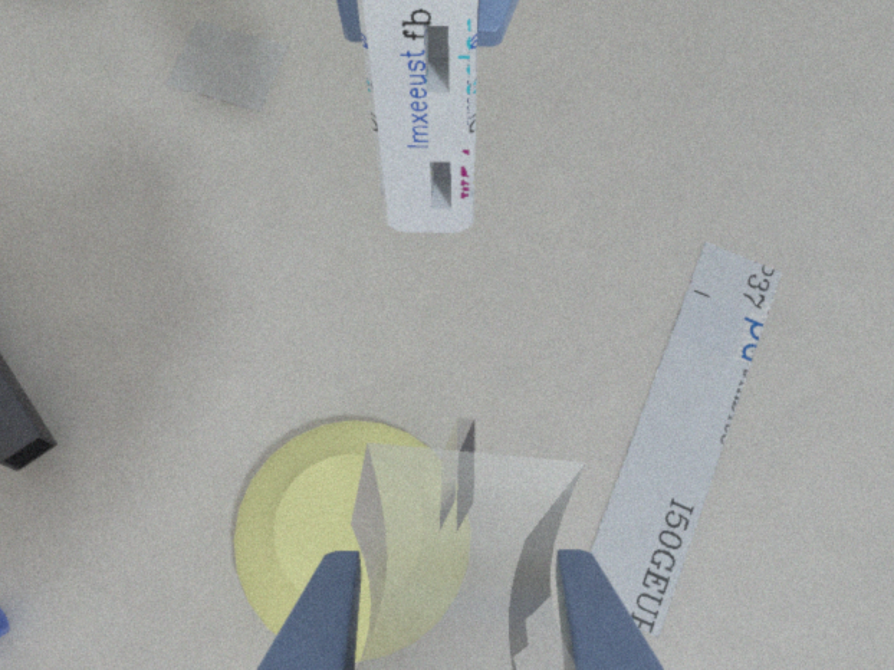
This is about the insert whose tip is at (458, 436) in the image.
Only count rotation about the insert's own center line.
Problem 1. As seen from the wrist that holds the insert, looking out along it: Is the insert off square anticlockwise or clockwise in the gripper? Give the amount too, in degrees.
clockwise, 10°
